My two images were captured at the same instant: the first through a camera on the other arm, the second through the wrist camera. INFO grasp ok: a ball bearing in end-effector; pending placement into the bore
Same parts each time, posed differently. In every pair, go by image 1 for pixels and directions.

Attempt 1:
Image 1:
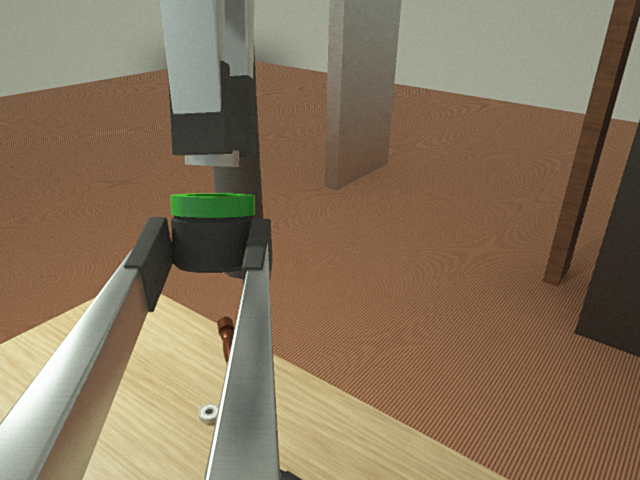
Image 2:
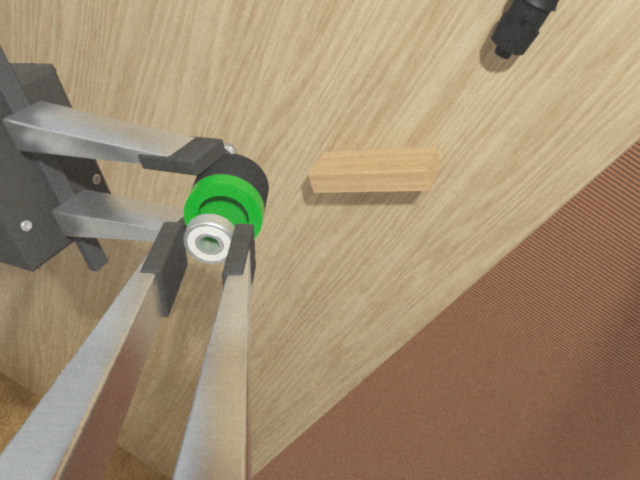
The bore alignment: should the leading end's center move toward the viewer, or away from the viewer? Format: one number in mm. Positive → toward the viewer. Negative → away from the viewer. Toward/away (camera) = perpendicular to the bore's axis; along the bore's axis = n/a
-2.0
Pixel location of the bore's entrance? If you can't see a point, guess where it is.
(213, 195)
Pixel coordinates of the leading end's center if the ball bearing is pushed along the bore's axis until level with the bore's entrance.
(212, 195)
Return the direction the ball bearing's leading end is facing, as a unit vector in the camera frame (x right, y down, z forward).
[-0.05, 0.99, 0.14]

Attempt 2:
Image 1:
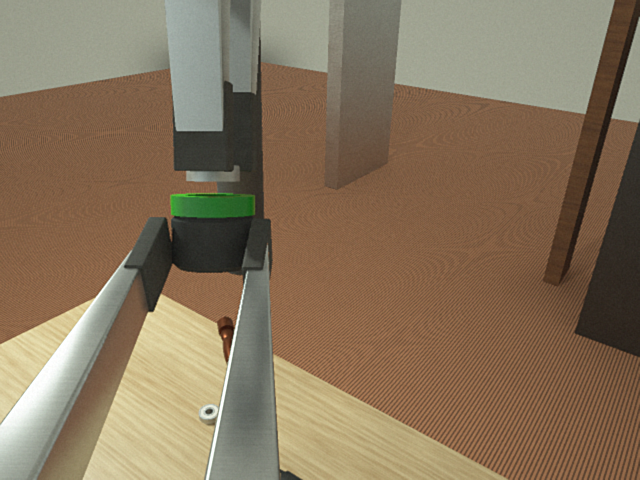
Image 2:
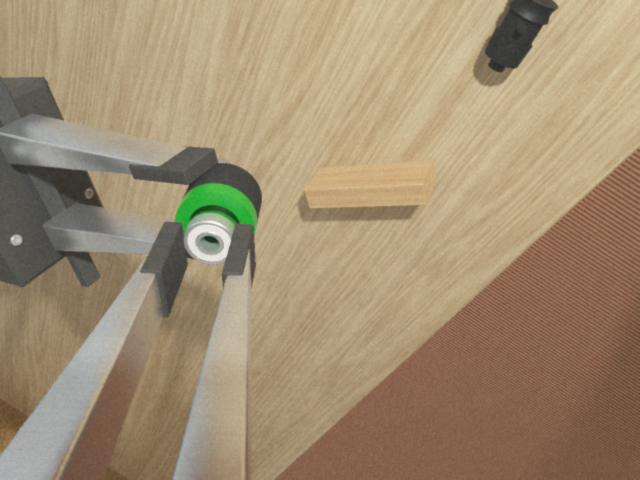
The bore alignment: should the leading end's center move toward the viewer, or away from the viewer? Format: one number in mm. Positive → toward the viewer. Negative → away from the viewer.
0.0
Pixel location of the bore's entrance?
(213, 195)
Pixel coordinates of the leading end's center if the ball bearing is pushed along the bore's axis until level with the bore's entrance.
(213, 195)
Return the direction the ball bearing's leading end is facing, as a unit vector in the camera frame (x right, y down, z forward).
[-0.01, 0.99, 0.13]

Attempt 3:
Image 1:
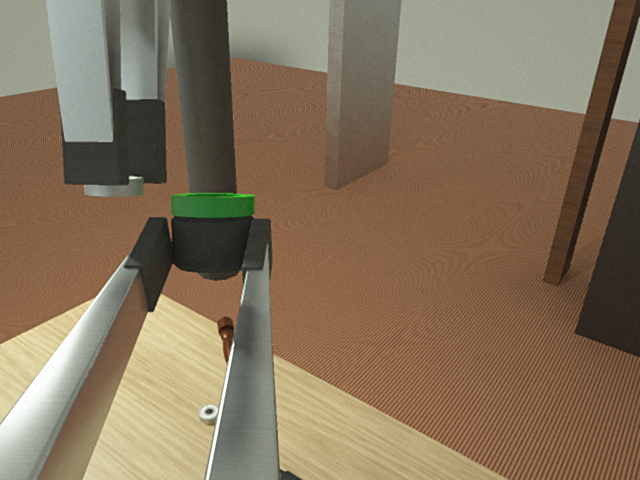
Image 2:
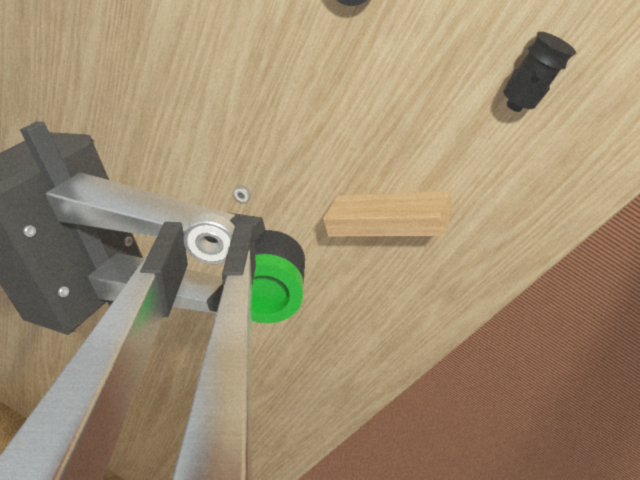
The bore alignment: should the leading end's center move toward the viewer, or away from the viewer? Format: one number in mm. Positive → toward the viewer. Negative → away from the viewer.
-2.9
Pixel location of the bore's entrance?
(213, 195)
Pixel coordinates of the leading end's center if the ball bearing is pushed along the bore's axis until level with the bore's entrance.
(114, 195)
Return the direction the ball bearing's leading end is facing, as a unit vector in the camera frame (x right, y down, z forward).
[-0.04, 0.99, 0.17]

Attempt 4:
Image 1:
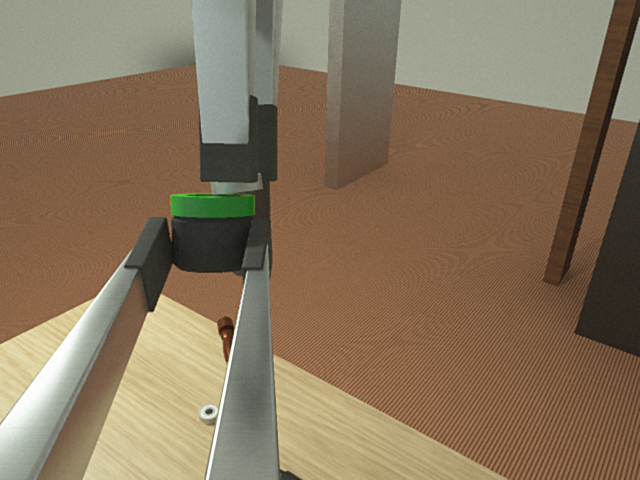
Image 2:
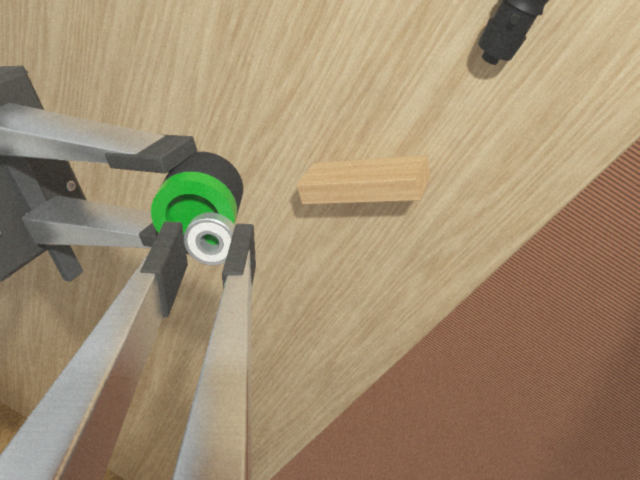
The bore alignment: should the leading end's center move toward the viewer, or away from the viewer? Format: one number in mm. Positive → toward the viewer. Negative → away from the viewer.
3.7
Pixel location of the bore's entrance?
(213, 195)
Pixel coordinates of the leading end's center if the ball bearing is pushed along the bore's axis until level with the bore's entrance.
(237, 194)
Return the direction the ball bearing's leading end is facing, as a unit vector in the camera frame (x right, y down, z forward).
[0.11, 0.98, 0.14]

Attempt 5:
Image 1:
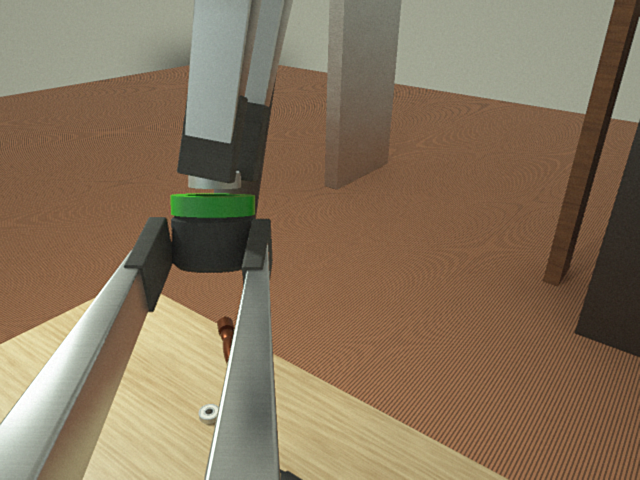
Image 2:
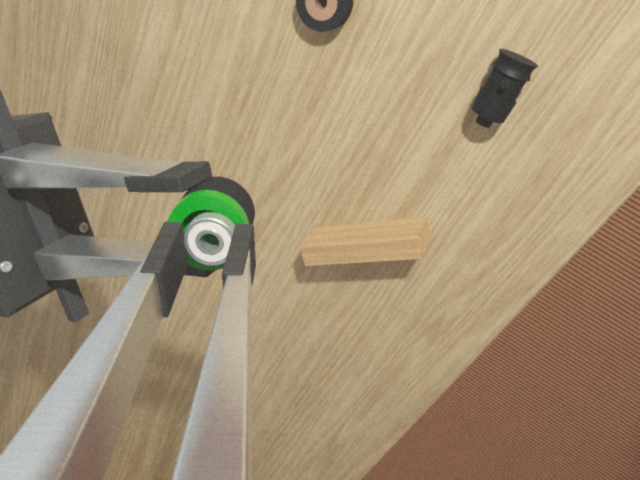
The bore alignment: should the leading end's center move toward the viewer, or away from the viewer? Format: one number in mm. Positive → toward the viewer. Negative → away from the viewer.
2.8
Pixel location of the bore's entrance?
(213, 195)
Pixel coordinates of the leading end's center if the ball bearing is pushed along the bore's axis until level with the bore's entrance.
(215, 194)
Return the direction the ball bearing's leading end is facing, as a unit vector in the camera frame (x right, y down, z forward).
[-0.02, 0.99, 0.17]

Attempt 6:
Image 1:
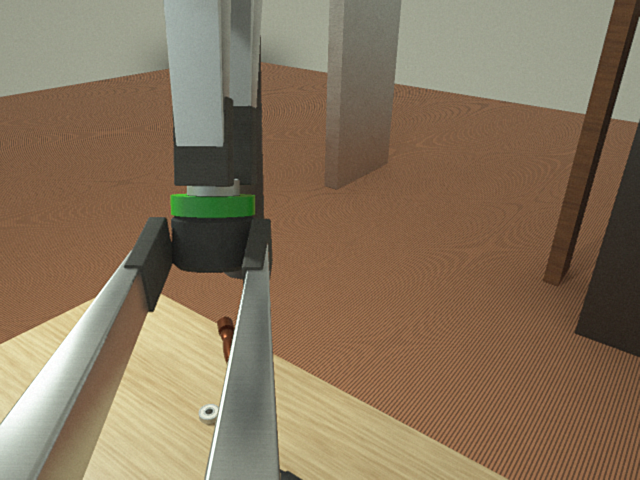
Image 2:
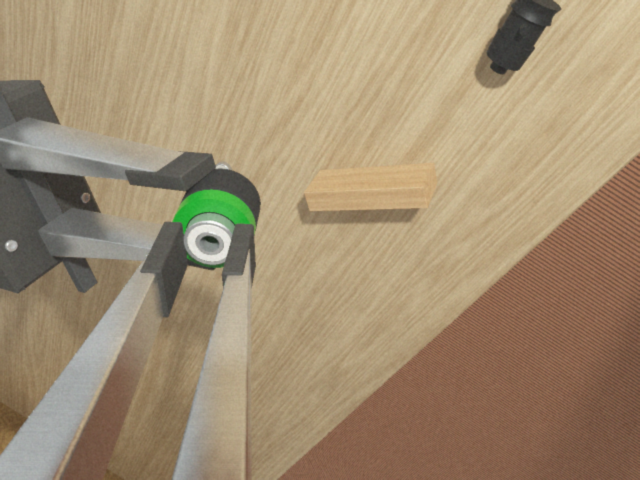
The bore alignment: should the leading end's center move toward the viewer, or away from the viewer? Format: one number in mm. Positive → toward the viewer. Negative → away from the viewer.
0.0
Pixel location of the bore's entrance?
(213, 195)
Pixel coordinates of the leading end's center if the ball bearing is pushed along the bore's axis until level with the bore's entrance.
(213, 195)
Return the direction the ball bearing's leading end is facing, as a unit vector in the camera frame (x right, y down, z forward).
[-0.01, 0.99, 0.13]
